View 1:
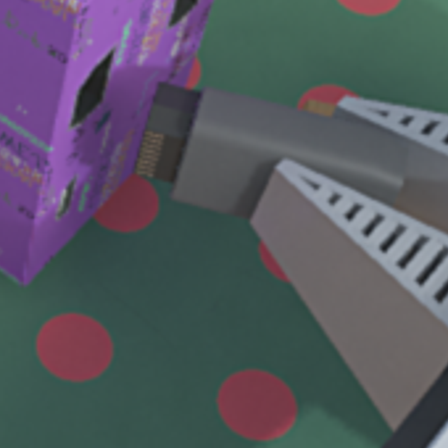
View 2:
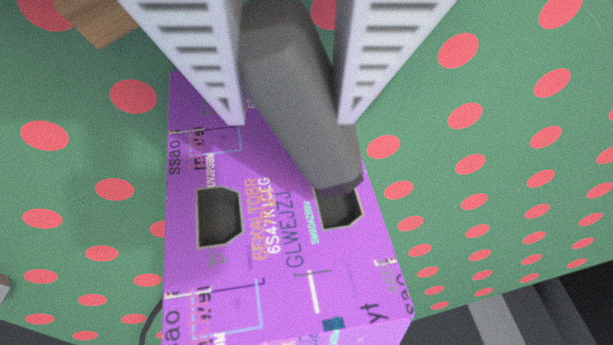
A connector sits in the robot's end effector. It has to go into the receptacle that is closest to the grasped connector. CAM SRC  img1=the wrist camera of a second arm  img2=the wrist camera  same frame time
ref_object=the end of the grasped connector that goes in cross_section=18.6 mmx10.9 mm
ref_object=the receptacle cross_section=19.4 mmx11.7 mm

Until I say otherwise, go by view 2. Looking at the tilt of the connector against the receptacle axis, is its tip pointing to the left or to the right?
right
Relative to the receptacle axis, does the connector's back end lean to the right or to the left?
left
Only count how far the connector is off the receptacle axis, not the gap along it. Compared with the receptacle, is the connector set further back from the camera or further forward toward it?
Further back
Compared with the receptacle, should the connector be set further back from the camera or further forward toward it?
Further forward
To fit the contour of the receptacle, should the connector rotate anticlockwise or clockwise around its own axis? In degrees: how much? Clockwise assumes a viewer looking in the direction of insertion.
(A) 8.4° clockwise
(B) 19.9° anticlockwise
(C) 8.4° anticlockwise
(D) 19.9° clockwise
C
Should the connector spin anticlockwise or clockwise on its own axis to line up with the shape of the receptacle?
anticlockwise
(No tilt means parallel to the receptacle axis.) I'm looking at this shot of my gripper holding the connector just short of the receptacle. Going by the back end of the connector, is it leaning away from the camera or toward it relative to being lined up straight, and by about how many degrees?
Toward the camera, 8.1°
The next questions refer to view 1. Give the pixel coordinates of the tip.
(143, 131)
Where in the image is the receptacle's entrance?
(91, 91)
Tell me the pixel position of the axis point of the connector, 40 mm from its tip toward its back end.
(348, 184)
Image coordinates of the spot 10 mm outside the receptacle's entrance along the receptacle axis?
(131, 118)
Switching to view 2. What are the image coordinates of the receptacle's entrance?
(336, 198)
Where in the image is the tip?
(341, 165)
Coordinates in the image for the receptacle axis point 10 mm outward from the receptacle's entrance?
(339, 176)
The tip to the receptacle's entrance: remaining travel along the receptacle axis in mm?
14 mm
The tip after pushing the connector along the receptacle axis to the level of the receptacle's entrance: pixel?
(338, 195)
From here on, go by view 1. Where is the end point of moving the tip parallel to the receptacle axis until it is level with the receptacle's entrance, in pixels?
(88, 95)
